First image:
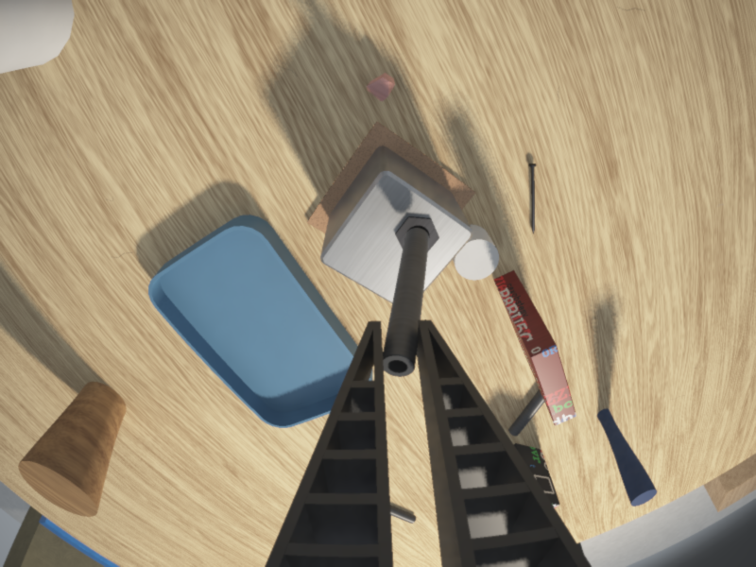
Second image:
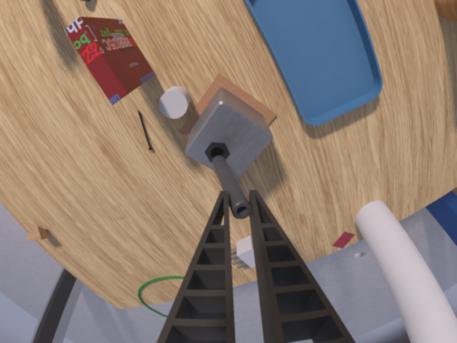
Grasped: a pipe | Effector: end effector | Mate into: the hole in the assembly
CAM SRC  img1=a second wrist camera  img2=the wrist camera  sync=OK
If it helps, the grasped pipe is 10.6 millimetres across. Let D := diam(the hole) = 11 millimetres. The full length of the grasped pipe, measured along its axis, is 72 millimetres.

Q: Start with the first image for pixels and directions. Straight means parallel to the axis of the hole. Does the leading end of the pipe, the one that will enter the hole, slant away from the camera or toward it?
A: toward
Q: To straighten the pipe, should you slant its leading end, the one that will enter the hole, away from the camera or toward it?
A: away
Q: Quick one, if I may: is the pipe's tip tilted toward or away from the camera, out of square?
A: Toward
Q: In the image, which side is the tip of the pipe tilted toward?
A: Right
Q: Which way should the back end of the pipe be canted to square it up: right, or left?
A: It should be canted right.
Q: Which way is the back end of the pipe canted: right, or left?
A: It's canted left.
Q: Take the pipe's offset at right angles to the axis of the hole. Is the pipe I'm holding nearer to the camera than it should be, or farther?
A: It's nearer than it should be.
